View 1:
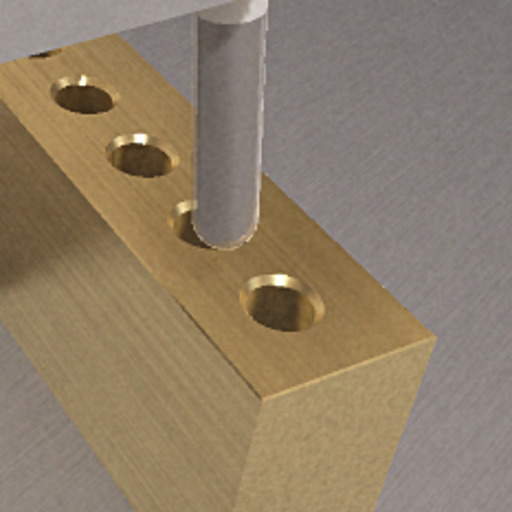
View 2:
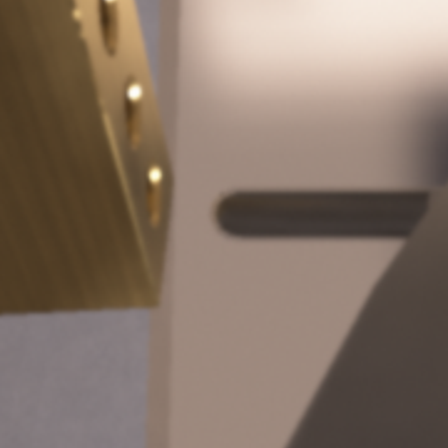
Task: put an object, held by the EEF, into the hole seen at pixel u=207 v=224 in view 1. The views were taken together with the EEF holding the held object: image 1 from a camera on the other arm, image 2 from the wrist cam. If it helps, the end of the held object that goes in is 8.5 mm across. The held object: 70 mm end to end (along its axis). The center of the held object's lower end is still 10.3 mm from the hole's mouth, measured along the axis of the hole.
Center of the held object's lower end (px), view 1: (224, 242)
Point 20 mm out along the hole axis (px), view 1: (230, 108)
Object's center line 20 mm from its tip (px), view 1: (227, 111)
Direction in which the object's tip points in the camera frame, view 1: [0.06, 0.80, 0.60]
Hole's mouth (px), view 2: (133, 111)
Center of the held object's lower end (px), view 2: (211, 214)
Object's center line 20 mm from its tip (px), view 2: (339, 214)
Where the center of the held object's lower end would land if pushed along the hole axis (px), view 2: (143, 216)
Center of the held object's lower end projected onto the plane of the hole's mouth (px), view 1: (211, 301)

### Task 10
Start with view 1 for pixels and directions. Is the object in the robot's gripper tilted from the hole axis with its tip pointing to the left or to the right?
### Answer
Right

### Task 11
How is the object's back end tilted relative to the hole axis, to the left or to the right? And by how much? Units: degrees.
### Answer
8.4 degrees left

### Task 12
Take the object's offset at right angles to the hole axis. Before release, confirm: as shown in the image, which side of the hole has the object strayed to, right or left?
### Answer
Right

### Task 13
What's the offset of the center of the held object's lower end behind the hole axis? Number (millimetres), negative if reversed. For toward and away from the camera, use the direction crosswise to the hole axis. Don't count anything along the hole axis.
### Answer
-16.5

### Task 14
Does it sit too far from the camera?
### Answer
No.

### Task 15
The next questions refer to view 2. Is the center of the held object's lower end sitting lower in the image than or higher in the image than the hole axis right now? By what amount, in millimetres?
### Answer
16.2 mm lower
